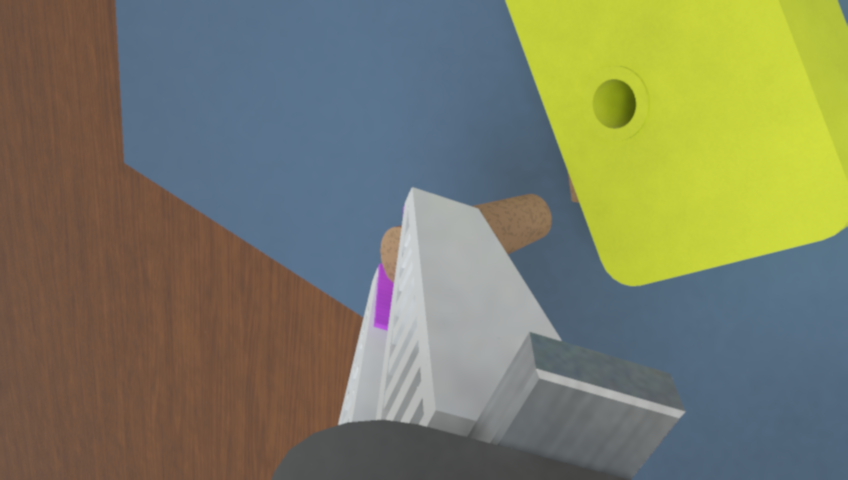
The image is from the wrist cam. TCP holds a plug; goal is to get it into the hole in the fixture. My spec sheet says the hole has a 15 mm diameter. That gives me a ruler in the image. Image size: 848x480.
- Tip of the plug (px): (533, 216)
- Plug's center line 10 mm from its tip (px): (506, 225)
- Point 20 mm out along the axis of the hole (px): (577, 111)
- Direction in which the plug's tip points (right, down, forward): [0.73, -0.24, 0.64]

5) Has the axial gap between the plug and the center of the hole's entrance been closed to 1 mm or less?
No
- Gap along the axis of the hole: 58 mm
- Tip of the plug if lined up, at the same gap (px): (493, 127)
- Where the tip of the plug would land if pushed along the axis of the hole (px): (647, 177)
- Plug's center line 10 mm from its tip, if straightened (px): (508, 224)

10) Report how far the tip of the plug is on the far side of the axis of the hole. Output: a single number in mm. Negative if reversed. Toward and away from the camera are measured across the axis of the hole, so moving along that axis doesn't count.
-5

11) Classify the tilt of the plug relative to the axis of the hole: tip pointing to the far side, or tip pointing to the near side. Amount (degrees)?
3° to the near side

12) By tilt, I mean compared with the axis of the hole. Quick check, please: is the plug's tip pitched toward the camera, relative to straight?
Yes

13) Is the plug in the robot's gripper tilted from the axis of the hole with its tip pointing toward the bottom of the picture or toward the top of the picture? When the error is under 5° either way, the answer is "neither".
neither
